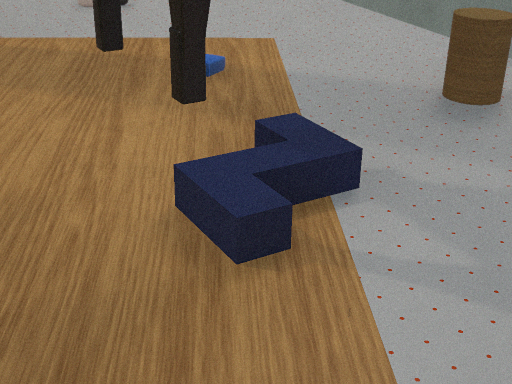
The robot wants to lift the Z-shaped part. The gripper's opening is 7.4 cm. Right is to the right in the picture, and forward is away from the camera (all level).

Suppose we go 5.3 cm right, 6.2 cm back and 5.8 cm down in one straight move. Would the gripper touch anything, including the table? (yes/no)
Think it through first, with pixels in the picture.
Path of the gripper's tip: (145, 70) to (271, 270)
Height above the table: 5.7 cm to 0.0 cm
After 6.7 cm, a finger hits the Z-shaped part at (177, 164).
Answer: yes
